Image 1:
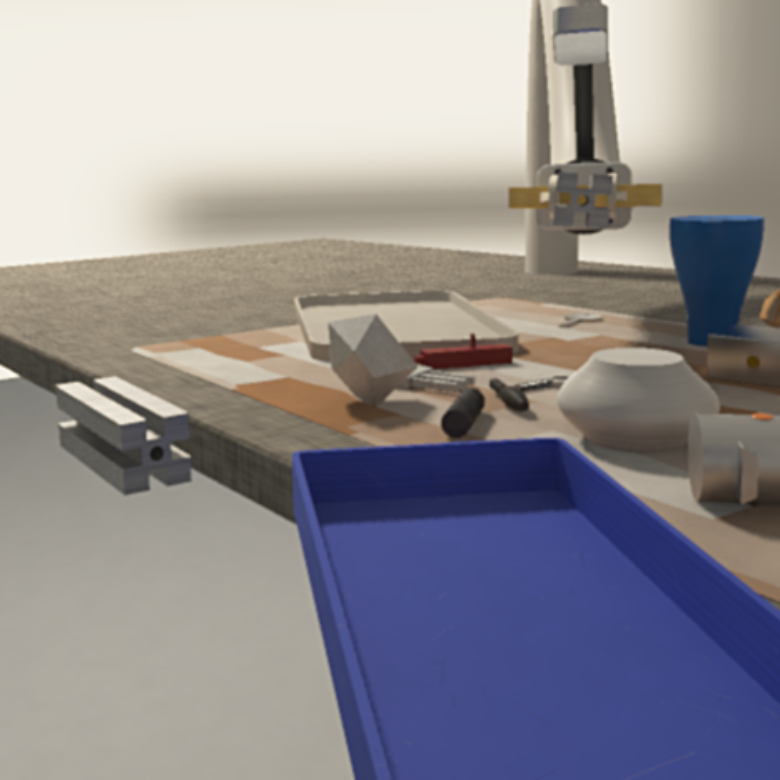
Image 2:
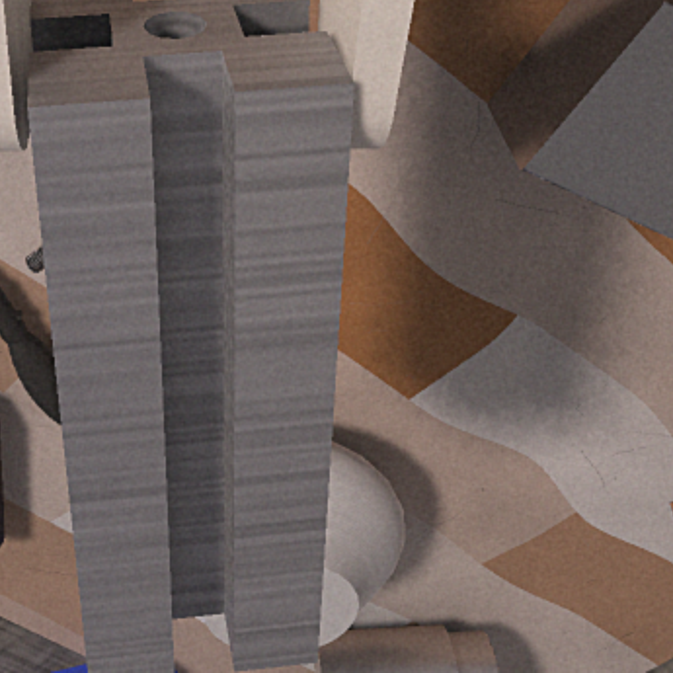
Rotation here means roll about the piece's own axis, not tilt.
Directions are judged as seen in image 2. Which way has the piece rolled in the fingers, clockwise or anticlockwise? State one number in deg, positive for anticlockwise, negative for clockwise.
5.0

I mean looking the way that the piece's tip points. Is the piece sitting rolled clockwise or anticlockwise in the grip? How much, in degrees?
Anticlockwise, 5.0°

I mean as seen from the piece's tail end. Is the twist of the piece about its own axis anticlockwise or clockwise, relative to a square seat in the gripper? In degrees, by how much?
Anticlockwise, 5.0°
